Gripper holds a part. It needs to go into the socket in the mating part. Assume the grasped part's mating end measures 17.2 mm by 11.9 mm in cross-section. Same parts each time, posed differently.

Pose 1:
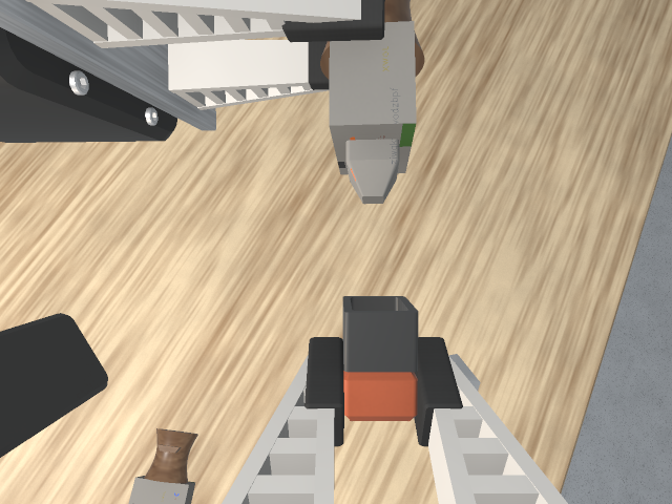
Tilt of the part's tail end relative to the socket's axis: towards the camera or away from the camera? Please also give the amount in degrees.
12 degrees away
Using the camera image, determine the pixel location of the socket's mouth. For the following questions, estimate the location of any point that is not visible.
(377, 303)
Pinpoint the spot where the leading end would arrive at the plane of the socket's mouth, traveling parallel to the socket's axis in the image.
(372, 299)

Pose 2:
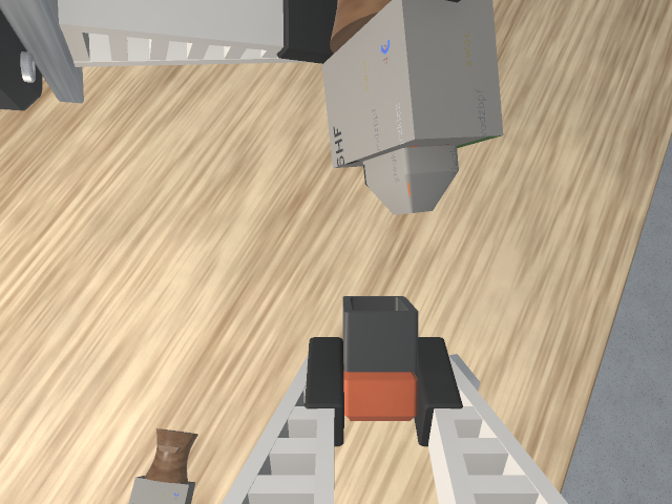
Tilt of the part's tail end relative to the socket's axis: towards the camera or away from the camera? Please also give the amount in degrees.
1 degree towards
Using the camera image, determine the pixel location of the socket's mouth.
(377, 303)
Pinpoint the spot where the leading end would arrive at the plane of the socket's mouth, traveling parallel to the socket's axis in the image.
(411, 315)

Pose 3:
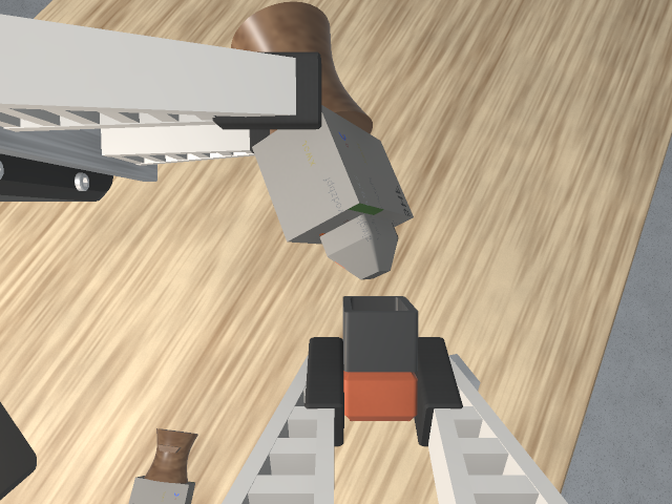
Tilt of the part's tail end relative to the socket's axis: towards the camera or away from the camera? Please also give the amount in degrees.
14 degrees away
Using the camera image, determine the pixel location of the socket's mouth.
(377, 303)
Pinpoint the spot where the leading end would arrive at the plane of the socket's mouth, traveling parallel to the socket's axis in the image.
(375, 304)

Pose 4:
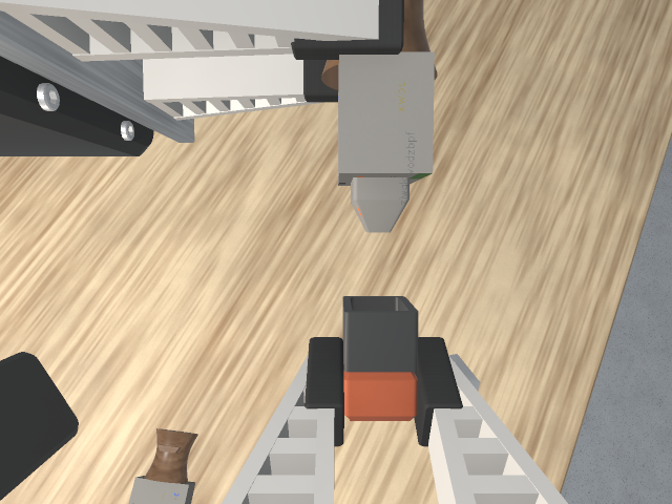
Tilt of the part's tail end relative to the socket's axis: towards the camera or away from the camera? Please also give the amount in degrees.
0 degrees
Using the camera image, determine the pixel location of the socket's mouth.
(377, 303)
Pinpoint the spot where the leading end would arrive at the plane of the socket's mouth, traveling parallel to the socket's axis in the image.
(377, 303)

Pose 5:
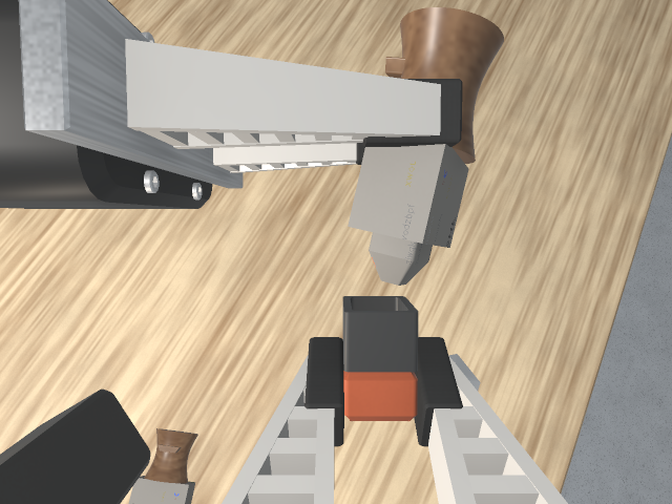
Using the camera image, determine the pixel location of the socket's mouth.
(377, 303)
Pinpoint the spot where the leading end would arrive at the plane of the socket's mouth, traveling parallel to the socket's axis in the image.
(393, 294)

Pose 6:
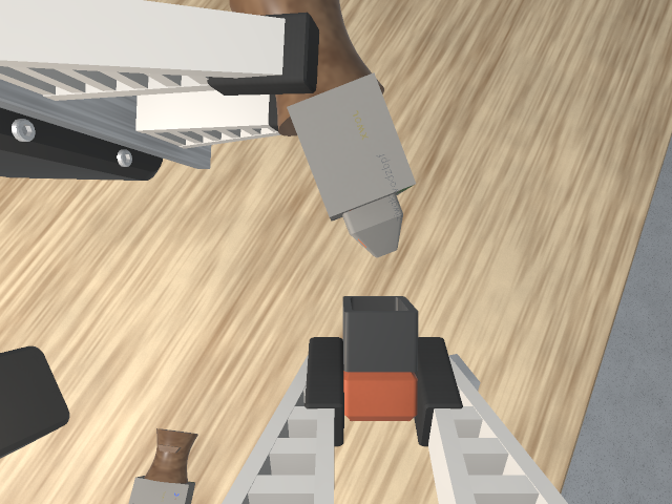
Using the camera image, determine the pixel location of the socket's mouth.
(377, 303)
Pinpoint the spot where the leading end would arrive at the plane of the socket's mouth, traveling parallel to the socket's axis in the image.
(385, 303)

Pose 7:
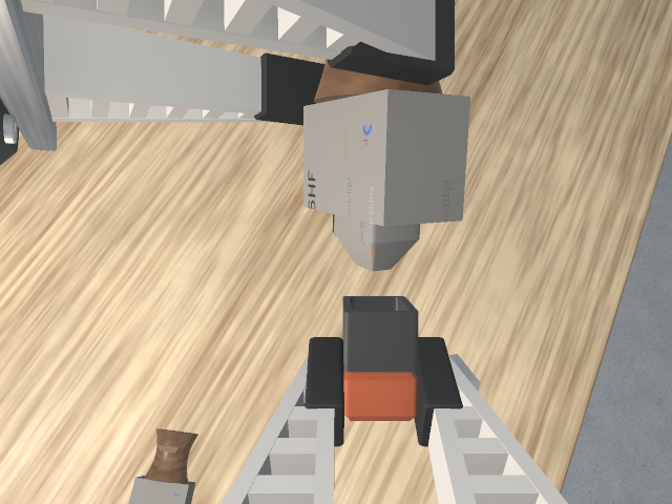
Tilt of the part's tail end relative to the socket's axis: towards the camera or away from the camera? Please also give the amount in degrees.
8 degrees towards
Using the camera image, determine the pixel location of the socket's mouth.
(377, 303)
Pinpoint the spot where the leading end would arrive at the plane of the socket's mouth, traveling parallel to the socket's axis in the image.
(373, 308)

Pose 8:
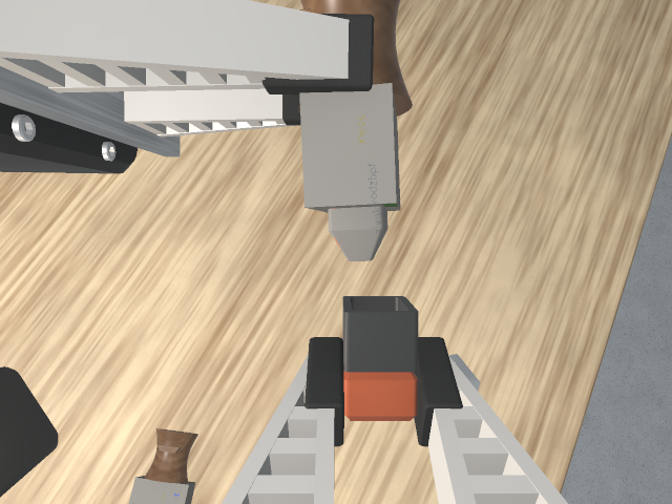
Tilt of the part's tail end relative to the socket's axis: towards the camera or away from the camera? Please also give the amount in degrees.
2 degrees away
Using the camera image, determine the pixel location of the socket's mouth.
(377, 303)
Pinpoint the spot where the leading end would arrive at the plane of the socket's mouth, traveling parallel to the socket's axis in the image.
(361, 303)
